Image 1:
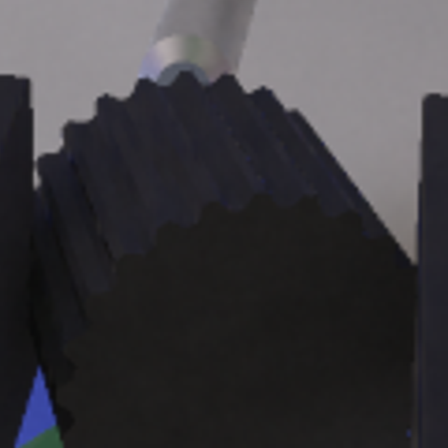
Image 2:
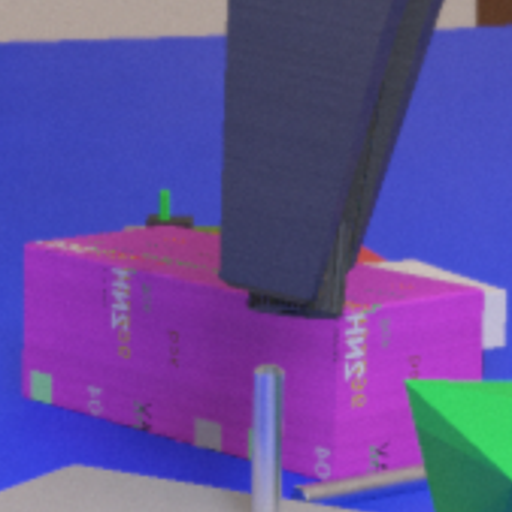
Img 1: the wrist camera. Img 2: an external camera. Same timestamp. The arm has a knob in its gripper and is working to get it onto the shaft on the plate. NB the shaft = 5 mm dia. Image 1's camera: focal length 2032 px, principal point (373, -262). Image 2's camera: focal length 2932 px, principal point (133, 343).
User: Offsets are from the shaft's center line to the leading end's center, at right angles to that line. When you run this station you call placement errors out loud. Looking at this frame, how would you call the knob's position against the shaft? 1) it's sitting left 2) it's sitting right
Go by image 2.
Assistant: 2
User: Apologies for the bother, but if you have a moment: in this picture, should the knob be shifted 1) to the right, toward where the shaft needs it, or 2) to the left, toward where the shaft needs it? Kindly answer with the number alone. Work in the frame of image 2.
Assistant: 2
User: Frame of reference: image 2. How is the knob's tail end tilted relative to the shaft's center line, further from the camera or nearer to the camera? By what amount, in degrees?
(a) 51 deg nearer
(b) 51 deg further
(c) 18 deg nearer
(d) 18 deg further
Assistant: d
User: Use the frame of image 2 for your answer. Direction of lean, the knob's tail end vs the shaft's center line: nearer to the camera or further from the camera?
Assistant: Further
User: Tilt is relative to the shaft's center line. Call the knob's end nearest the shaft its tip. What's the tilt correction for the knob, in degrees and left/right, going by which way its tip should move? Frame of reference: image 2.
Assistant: 4° right
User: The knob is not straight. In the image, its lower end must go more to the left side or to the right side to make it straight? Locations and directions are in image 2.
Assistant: right
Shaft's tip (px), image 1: (183, 87)
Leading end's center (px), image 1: (180, 230)
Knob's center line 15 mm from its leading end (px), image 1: (250, 373)
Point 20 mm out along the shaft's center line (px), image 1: (128, 244)
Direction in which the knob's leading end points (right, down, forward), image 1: [-0.29, -0.17, 0.94]
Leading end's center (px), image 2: (295, 312)
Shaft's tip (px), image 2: (269, 366)
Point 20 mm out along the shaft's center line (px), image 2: (272, 249)
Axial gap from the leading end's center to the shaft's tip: 9 mm
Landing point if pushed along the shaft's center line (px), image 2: (293, 366)
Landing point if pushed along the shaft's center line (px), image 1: (201, 159)
